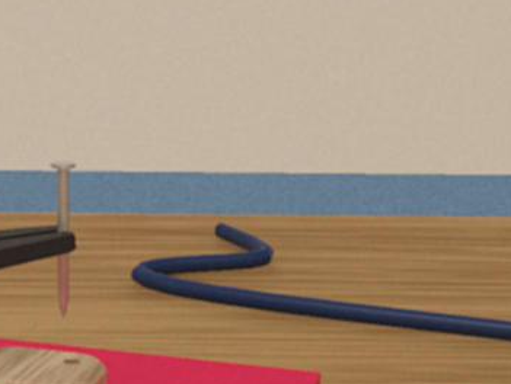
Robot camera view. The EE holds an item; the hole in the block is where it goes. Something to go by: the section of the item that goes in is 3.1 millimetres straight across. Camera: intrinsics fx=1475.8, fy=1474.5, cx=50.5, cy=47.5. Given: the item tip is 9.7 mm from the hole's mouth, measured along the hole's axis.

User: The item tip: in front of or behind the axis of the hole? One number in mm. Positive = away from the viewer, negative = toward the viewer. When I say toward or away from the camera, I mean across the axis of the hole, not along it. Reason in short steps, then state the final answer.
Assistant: Bottom at (63, 317), hole at (71, 361)
Gap along the axis ≈ 9.7 mm
Pushed straight in, it lands at (63, 351)
Its miss has a component of 9.8 px away from the viewer
Scale that way ≈ 1.2 px/mm
Offset = 9.8 / 1.2 = 8.2 mm
So: 8.2

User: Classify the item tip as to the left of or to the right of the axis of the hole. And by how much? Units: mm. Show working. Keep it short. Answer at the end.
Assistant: Bottom at (63, 317), hole at (71, 361)
Gap along the axis ≈ 9.7 mm
Pushed straight in, it lands at (63, 351)
Its miss has a component of 7.9 px to the left
Scale that way ≈ 3.68 px/mm
Offset = 7.9 / 3.68 = 2.1 mm
So: Left, 2.1 mm
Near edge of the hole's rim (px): (71, 364)
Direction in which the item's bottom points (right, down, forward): [0.00, 1.00, 0.08]
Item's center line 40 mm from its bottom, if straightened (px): (64, 174)
